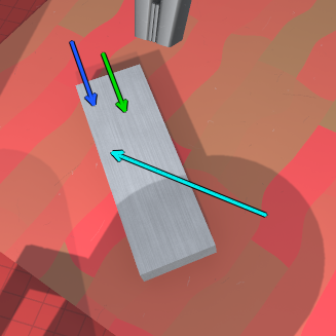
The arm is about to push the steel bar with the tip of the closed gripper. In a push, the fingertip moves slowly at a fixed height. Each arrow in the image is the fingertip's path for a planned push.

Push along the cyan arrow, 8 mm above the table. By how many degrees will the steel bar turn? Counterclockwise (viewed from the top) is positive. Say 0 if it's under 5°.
-18
